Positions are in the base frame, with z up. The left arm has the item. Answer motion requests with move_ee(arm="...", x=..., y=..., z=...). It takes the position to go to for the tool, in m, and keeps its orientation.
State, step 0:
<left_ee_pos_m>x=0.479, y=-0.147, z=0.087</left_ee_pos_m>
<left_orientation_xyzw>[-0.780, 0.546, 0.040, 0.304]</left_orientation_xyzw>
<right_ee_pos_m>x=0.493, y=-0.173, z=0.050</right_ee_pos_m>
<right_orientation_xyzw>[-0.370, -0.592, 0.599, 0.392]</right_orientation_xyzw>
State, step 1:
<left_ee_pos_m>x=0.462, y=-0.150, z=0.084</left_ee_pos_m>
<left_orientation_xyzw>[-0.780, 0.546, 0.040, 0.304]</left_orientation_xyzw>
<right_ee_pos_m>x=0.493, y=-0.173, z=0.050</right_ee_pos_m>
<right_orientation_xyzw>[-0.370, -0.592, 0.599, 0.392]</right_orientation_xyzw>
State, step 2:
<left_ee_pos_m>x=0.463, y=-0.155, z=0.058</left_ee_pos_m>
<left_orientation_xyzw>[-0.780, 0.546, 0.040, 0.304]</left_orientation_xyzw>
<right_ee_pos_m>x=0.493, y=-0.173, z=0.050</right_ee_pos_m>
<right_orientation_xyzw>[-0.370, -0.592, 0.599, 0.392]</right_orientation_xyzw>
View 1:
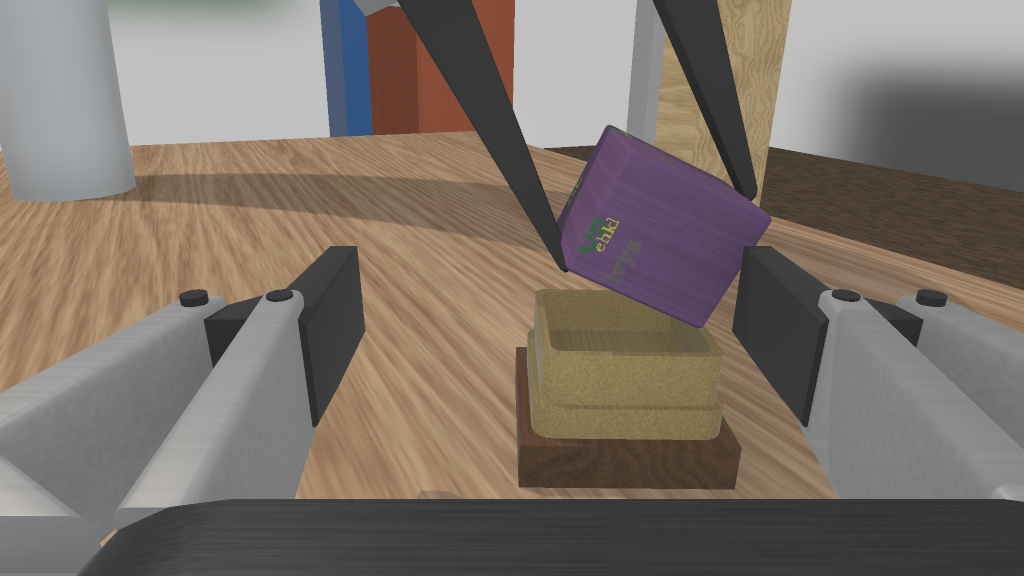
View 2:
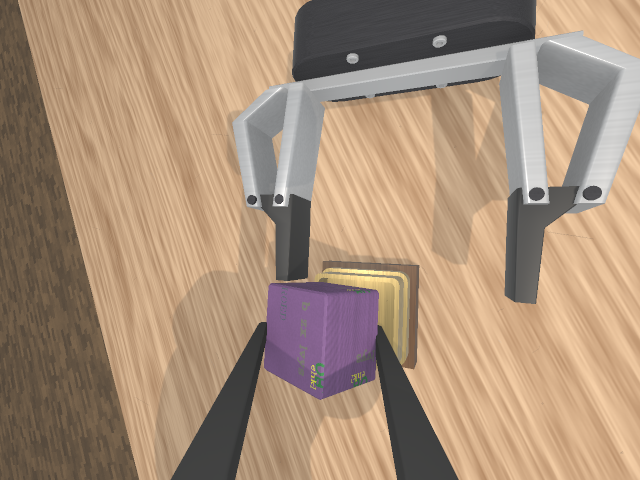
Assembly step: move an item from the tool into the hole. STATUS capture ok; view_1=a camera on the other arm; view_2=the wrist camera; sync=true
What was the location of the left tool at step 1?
x=0.462, y=-0.150, z=0.084
